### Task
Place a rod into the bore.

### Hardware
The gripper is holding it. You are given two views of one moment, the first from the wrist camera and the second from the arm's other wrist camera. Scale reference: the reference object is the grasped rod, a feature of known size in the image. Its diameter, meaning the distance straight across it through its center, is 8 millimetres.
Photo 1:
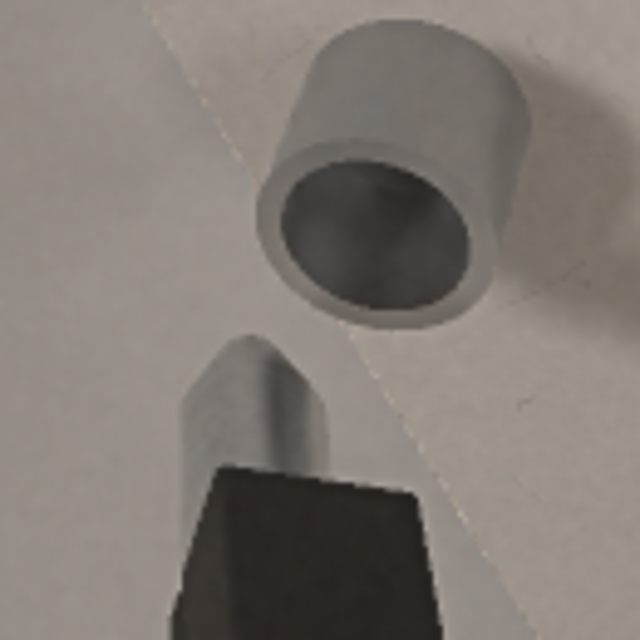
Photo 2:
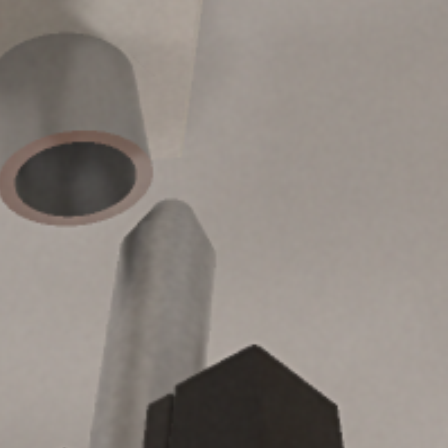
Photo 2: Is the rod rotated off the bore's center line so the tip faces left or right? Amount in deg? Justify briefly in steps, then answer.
Tip at (173, 213)
10 mm back along its center line: (161, 305)
If it were straight, that would be at (192, 313)
The difference has a component of 29.6 px left
At about 12.58 px/mm, that's 29.6 / 12.58 = 2.4 mm
Its back end leans asin(2.4 / 10) = 14° that way, so its tip points right
Answer: right, 14 degrees
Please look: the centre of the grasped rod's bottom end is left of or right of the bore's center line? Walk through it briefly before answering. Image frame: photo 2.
Tip at (173, 213), bore at (76, 180)
Gap along the axis ≈ 5.7 mm
Pushed straight in, it lands at (162, 161)
Its miss has a component of 88.5 px right
Scale that way ≈ 11.61 px/mm
Offset = 88.5 / 11.61 = 7.6 mm
Answer: right
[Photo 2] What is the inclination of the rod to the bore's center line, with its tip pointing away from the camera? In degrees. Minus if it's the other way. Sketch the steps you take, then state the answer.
If it were straight, the rod would be seen about 55° from end-on
It's seen about 47° from end-on
Its back end leans 55 - 47 = 8° towards the camera, so its tip points away from the camera
Answer: 8
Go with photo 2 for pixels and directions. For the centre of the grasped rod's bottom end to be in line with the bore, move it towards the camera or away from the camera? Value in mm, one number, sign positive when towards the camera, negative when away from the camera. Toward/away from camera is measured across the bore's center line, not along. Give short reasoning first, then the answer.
Photo 2: tip at (173, 213), bore at (76, 180)
Photo 1: tip at (249, 360), bore at (374, 237)
Let g be the gap along the axis, d the offset away from photo 2's camera, and s the offset to the right in photo 2
s ≈ 7.6 mm
In photo 2 it looks 3.8 mm out along the axis: 0.79 g + 0.61 d - 0.03 s = 3.8
In photo 1 it looks 8.5 mm out along the axis: 0.67 g - 0.48 d + 0.57 s = 8.5
Solving: g = 5.7 mm, d = -0.8 mm
Answer: -0.8
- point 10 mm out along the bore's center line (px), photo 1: (334, 362)
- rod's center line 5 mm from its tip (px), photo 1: (251, 425)
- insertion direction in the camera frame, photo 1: [0.28, -0.54, 0.80]
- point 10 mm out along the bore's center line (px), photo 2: (90, 276)
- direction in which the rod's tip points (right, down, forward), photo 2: [0.02, -0.77, 0.64]
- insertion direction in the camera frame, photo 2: [-0.21, -0.83, 0.51]
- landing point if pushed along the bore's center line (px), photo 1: (274, 292)
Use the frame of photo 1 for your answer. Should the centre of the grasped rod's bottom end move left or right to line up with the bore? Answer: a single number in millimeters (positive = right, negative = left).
4.2
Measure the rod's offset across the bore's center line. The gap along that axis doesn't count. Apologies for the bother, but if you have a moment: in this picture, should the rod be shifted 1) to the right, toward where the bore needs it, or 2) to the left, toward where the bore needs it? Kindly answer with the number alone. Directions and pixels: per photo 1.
1
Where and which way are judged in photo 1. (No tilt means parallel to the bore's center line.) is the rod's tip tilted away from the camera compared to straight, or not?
yes
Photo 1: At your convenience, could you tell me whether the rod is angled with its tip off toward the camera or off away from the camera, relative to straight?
Away
